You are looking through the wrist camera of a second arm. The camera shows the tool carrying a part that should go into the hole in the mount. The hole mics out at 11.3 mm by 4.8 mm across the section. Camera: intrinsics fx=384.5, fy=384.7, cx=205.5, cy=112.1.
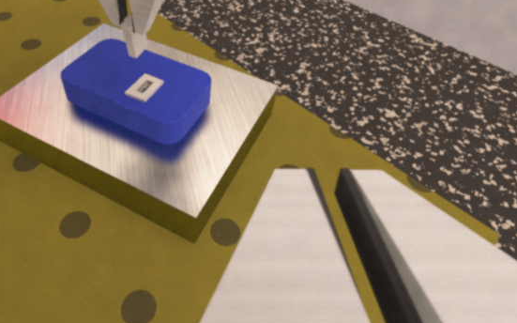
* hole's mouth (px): (144, 86)
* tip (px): (138, 51)
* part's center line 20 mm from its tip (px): (132, 20)
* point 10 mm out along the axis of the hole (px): (143, 73)
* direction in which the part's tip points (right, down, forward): [0.02, 0.61, 0.79]
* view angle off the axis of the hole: 50°
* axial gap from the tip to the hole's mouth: 29 mm
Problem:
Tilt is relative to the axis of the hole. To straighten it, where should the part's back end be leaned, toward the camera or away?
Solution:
It should be leaned away from the camera.
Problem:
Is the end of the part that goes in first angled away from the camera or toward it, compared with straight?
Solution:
away
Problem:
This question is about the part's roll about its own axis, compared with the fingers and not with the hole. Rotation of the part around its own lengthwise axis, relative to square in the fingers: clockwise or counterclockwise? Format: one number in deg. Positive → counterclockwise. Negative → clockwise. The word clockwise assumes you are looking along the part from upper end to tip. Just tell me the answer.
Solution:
0
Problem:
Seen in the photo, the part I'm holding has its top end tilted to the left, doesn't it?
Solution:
Yes
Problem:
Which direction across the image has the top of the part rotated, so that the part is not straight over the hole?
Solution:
Left
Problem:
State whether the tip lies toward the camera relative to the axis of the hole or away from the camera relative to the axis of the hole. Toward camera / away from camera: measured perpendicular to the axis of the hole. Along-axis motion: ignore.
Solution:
toward
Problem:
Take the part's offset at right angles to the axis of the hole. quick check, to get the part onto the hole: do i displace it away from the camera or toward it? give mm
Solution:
away from the camera, 5 mm
